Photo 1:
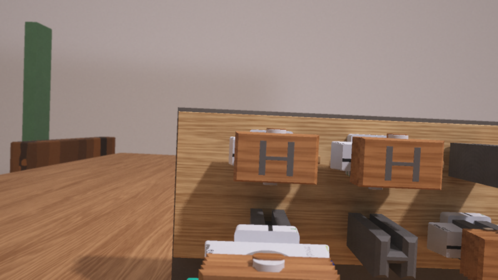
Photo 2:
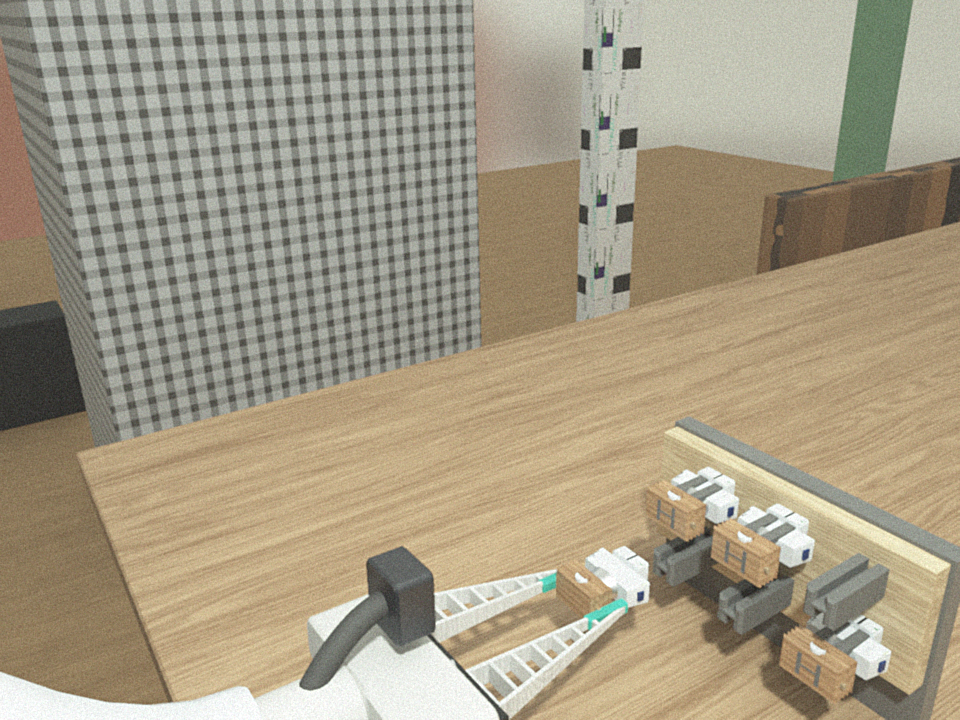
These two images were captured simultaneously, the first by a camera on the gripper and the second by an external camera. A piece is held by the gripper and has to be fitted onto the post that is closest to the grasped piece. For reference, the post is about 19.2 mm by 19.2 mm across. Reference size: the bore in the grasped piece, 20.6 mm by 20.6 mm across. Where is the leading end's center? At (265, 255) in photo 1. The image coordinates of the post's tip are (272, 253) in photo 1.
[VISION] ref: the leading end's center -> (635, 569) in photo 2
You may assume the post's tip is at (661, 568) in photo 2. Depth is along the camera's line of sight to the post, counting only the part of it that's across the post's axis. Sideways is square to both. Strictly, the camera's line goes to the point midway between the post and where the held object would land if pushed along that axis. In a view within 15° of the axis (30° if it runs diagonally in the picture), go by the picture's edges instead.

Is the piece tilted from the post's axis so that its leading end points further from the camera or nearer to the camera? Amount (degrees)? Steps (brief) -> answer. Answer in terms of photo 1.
If it were straight, the piece would be seen about 19° from end-on
It's seen about 18° from end-on
Its tail end leans 19 - 18 = 1° nearer to the camera, so its leading end points further from the camera
Answer: Further, 1°
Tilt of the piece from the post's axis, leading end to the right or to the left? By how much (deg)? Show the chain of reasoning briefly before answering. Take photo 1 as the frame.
Leading end at (265, 255)
20 mm back along its center line: (266, 273)
If it were straight, that would be at (268, 275)
The difference has a component of 2.2 px to the left
At about 2.93 px/mm, that's 2.2 / 2.93 = 0.8 mm
Its tail end leans asin(0.8 / 20) = 2° that way, so its leading end points to the right
Answer: Right, 2°
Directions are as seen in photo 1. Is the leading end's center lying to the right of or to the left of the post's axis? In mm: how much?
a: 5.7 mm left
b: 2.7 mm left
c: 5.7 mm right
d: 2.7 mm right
b
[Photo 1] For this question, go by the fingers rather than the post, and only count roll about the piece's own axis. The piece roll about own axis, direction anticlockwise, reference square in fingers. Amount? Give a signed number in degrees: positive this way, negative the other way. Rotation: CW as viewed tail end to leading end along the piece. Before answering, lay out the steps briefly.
Across its leading end, its midline runs from (235, 254) to (296, 256)
Square in the fingers, that would run from (235, 254) to (296, 256)
So it's rolled about 0°
Answer: 0
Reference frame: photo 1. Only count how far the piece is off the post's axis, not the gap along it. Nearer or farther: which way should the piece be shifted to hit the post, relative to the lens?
Farther
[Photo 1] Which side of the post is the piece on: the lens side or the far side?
the lens side
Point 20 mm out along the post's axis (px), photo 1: (275, 270)
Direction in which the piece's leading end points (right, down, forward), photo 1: [0.03, -0.02, 1.00]
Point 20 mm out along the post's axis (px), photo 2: (639, 579)
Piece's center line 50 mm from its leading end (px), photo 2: (573, 596)
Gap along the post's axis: 20.4 mm
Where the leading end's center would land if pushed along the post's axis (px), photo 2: (657, 558)
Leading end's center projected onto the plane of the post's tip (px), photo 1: (263, 240)
